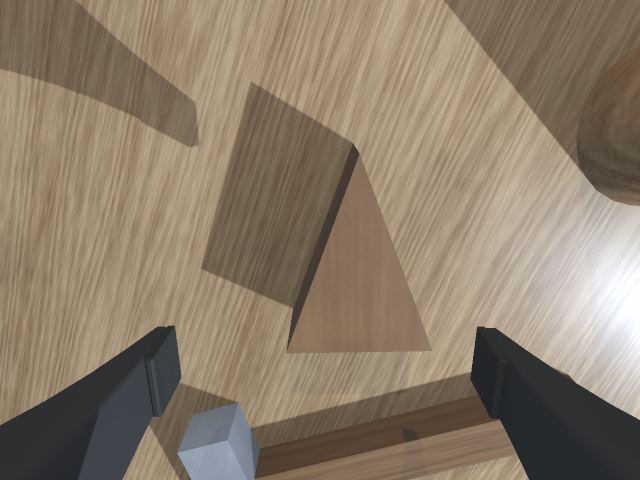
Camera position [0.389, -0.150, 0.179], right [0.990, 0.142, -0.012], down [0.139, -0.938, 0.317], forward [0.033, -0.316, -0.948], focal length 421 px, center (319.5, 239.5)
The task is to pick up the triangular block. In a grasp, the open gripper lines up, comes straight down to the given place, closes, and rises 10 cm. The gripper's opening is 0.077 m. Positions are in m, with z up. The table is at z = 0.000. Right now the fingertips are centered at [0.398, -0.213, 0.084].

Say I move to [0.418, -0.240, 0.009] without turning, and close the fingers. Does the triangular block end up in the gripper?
Yes

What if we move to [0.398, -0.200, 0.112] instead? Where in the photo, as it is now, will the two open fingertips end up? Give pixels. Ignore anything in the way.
[132, 380] and [539, 382]

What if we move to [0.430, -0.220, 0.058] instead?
[303, 339] and [538, 340]
